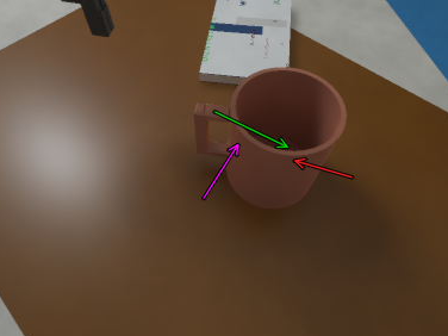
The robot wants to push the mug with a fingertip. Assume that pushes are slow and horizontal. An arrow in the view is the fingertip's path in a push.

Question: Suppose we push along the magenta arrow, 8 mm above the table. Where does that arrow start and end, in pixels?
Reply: From (203, 198) to (237, 144)

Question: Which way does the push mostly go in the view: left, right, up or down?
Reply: up

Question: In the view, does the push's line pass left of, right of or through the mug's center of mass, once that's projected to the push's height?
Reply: Left of it

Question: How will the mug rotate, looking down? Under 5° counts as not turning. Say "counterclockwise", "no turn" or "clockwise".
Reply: clockwise
